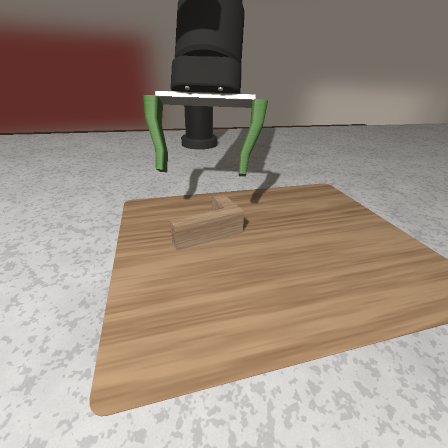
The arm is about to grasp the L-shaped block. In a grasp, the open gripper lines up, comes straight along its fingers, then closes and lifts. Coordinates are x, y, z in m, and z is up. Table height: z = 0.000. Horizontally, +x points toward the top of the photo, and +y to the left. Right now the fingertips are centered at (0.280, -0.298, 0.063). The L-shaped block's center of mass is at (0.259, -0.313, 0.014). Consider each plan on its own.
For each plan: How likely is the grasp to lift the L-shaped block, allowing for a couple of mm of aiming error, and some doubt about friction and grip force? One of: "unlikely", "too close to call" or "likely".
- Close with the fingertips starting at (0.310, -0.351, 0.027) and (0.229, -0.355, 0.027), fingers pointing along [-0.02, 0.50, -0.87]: unlikely
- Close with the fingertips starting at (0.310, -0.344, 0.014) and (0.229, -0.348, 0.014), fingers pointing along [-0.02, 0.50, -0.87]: unlikely
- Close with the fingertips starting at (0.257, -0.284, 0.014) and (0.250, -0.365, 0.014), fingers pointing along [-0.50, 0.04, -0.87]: likely
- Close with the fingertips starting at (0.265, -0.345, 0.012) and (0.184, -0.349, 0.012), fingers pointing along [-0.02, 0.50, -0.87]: unlikely
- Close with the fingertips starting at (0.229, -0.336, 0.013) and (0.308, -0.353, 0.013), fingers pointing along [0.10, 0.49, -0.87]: unlikely
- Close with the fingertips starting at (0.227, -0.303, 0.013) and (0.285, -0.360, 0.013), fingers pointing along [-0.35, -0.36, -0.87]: unlikely
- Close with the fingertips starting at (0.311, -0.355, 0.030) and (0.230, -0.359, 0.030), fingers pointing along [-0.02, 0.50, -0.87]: unlikely
